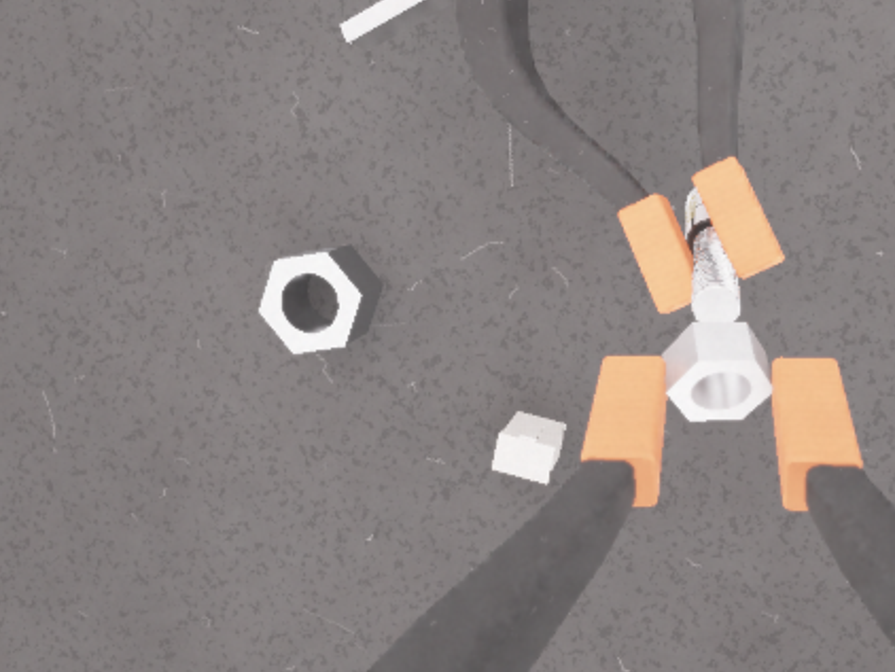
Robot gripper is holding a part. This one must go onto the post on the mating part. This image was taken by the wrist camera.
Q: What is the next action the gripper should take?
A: Tilt the part's tail end 6.4 deg to the left and 20.7 deg toward the viewer, pivoting on its leading end. Shift the part 0.0007 m to the right and 0.0022 m away from the viewer. Then slide it straight on.
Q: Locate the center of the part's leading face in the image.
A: (713, 351)
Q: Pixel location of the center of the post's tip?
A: (716, 308)
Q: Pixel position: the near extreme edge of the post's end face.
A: (715, 286)
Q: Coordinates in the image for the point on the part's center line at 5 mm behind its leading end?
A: (718, 374)
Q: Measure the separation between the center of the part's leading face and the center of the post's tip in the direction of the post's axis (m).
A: 0.0206 m
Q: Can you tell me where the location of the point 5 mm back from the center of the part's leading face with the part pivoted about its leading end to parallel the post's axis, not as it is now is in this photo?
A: (714, 366)
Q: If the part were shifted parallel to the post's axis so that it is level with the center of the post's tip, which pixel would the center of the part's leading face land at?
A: (712, 298)
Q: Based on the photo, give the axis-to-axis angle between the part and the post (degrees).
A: 21.7 deg
